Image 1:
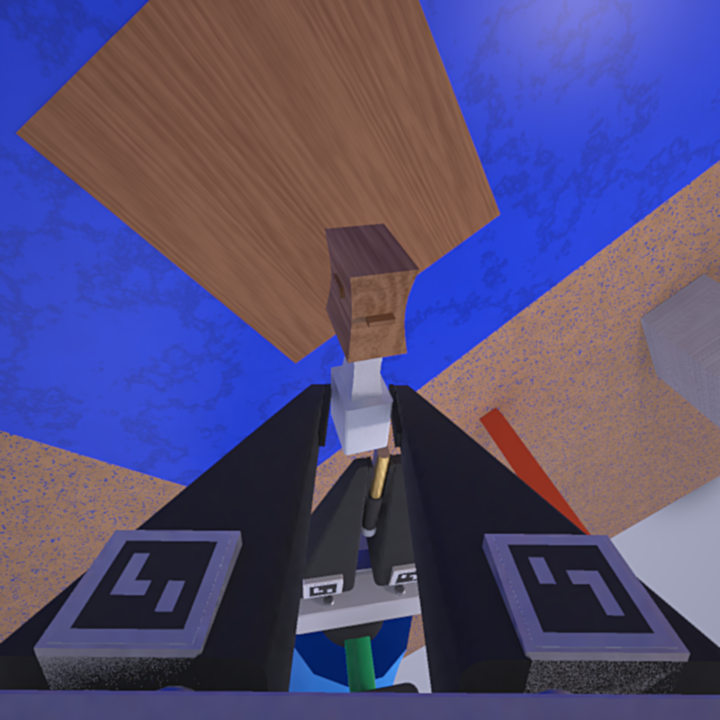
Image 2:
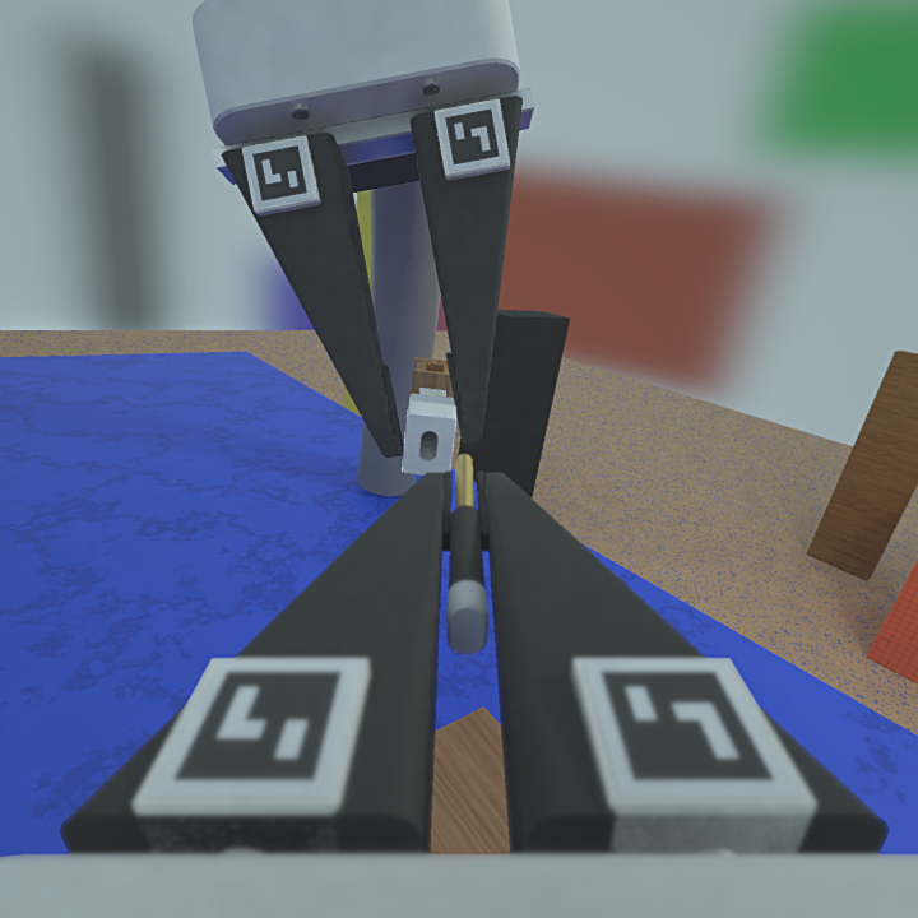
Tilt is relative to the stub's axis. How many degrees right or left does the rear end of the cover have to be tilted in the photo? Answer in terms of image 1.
3° right.
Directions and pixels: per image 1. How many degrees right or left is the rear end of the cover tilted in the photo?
3° left.
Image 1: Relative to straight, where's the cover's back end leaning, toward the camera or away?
It's leaning away from the camera.
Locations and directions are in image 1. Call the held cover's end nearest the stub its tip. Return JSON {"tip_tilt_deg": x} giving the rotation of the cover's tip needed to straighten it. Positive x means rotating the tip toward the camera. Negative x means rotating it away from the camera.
{"tip_tilt_deg": -2}
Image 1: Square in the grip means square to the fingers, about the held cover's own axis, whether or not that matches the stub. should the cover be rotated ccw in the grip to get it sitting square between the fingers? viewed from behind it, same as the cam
no
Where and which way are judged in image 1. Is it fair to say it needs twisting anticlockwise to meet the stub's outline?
No
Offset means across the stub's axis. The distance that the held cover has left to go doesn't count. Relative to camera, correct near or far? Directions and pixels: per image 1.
Far
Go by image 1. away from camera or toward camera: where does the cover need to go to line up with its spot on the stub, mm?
away from camera, 3.5 mm
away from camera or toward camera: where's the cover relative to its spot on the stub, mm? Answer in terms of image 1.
toward camera, 3.5 mm
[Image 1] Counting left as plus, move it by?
-8.7 mm
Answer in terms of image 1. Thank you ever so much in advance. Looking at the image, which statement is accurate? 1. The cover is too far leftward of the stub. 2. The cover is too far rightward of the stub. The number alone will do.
1
